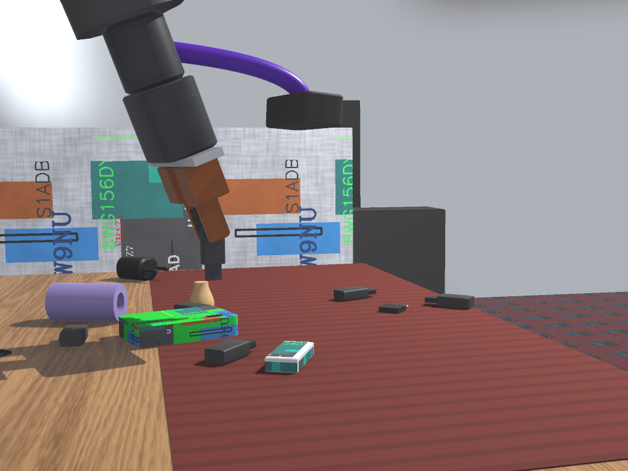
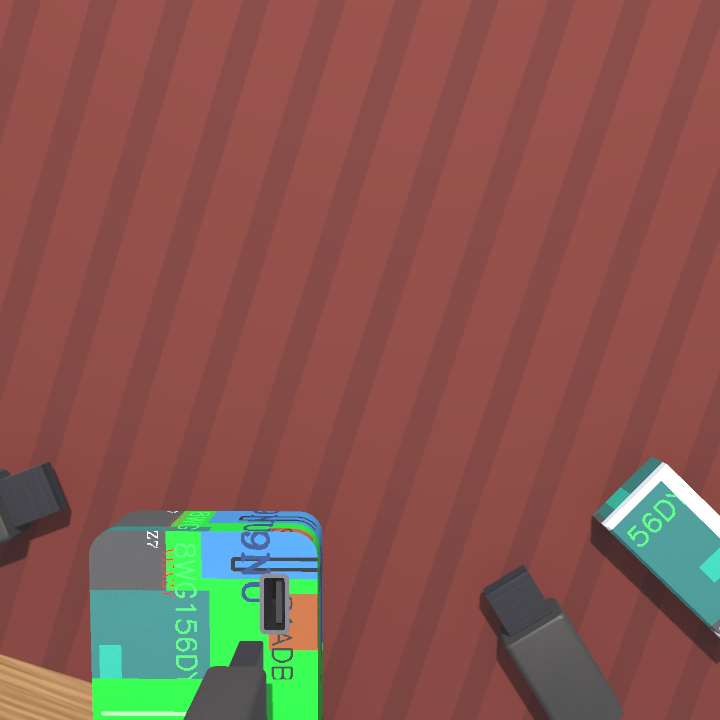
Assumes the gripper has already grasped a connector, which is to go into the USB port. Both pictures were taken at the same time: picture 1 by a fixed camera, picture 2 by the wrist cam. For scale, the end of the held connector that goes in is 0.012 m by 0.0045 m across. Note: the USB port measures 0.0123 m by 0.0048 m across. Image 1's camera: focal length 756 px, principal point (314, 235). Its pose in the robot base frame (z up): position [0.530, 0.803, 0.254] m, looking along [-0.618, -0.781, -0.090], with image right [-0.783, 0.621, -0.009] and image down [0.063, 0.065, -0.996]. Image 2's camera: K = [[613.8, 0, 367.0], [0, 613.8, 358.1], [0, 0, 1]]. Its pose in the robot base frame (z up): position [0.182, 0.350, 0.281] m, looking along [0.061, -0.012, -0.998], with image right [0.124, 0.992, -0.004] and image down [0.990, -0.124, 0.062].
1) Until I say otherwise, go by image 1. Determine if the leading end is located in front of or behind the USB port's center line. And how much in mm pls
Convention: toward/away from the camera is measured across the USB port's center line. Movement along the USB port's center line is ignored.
0.0 mm
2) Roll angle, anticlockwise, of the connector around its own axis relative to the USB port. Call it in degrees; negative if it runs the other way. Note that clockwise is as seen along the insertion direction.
0
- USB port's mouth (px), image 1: (214, 316)
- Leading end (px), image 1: (213, 280)
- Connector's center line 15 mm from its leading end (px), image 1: (212, 259)
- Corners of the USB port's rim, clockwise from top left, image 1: (205, 316), (220, 314), (223, 315), (207, 317)
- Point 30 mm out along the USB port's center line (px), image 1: (213, 276)
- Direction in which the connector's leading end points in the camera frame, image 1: [0.01, 1.00, 0.08]
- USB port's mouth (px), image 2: (274, 604)
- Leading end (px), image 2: (251, 671)
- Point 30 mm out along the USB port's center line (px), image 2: (248, 680)
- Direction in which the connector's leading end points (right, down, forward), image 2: [0.01, -0.06, 1.00]
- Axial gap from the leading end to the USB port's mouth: 27.1 mm
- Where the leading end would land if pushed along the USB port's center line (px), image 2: (274, 604)
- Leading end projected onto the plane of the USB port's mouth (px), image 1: (214, 316)
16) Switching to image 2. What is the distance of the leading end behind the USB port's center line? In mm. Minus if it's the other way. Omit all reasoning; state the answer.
0.0
